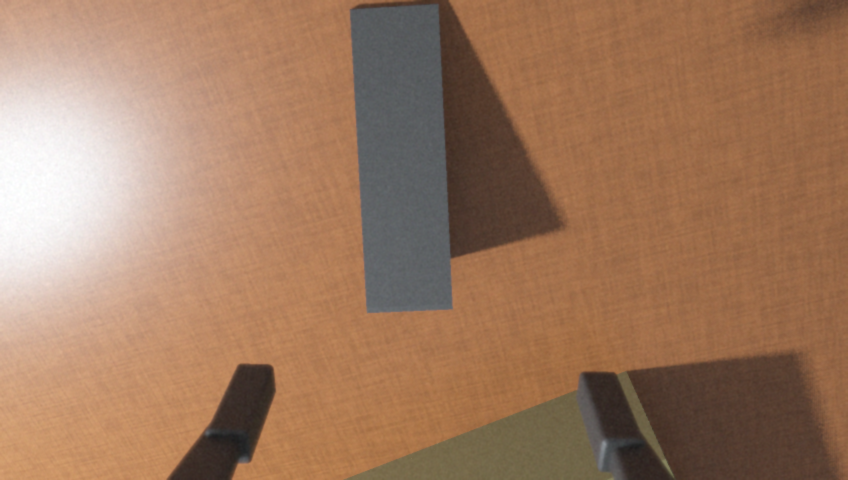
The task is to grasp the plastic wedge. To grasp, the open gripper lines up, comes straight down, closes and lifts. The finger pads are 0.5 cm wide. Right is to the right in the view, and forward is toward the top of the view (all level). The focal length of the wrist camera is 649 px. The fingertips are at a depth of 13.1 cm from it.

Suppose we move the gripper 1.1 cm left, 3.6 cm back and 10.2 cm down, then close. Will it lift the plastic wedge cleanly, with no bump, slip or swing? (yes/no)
no
